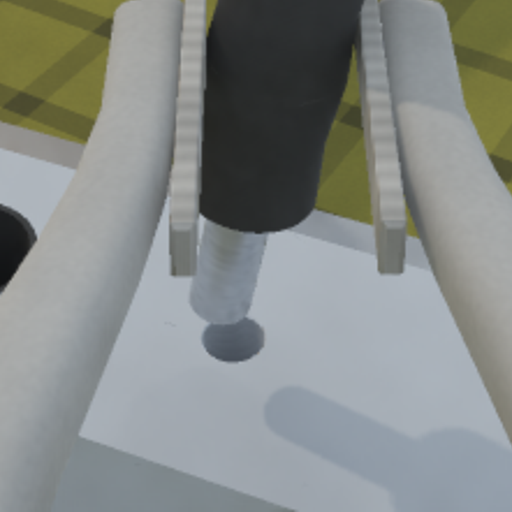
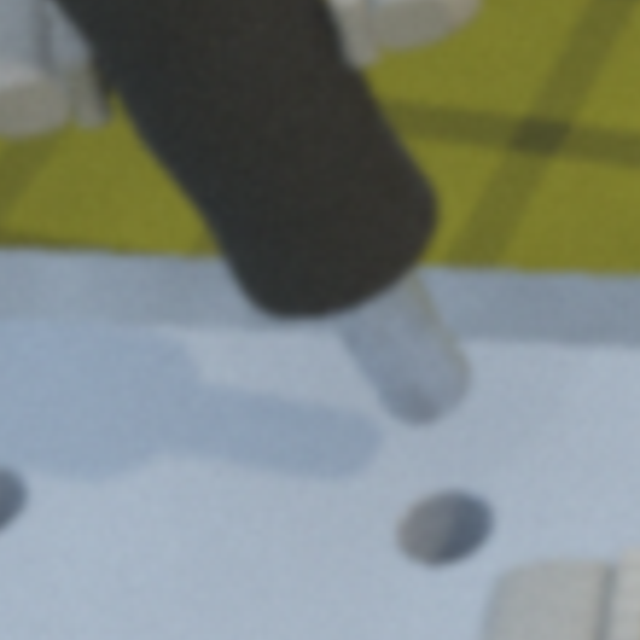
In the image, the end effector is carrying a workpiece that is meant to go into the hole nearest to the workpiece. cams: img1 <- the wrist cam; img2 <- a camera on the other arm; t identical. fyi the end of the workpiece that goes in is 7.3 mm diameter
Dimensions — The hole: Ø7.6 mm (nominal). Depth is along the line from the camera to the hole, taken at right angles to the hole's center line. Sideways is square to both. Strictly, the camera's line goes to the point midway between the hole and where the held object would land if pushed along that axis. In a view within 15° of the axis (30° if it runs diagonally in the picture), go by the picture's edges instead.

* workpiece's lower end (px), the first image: (219, 302)
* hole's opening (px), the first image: (233, 337)
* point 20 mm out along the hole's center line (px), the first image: (233, 209)
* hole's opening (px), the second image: (444, 526)
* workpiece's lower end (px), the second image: (429, 389)
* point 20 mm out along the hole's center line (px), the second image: (390, 353)
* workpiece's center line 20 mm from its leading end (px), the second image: (325, 218)
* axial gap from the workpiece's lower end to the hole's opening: 11 mm
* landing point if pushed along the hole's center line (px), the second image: (456, 477)
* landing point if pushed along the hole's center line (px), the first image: (219, 368)
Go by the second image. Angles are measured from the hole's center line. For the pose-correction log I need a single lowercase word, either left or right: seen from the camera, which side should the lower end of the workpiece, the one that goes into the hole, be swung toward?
left
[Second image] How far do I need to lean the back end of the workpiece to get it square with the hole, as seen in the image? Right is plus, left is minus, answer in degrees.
10°
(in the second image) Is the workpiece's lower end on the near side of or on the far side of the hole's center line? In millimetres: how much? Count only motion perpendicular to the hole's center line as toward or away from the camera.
far side, 5 mm
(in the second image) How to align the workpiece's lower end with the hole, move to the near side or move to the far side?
near side
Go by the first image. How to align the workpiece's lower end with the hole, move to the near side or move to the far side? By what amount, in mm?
far side, 5 mm
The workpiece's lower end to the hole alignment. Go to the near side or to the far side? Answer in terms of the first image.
far side
